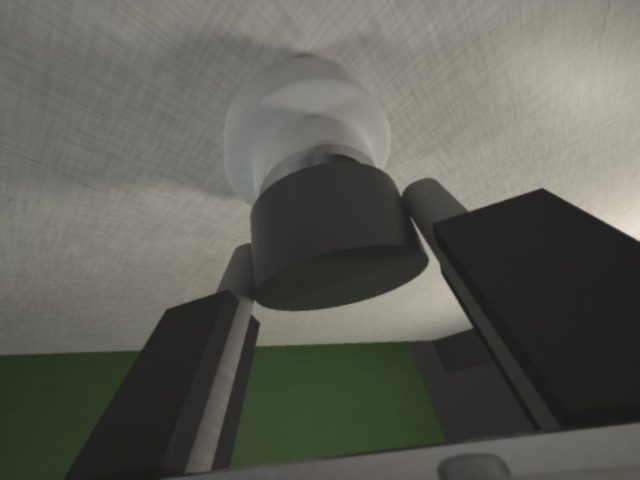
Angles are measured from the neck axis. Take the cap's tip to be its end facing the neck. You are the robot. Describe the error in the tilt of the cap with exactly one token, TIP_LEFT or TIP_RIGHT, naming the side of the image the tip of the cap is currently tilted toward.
TIP_RIGHT
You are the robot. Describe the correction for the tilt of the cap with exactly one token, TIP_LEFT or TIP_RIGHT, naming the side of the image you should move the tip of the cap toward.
TIP_LEFT
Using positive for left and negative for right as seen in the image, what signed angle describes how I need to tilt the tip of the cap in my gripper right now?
3°
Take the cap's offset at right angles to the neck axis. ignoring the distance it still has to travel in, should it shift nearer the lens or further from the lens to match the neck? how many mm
nearer the lens, 1 mm
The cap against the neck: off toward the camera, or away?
away
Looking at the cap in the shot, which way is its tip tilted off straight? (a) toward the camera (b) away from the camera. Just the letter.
a
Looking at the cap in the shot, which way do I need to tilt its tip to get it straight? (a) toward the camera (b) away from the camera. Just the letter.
b
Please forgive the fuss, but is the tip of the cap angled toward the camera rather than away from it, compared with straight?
Yes
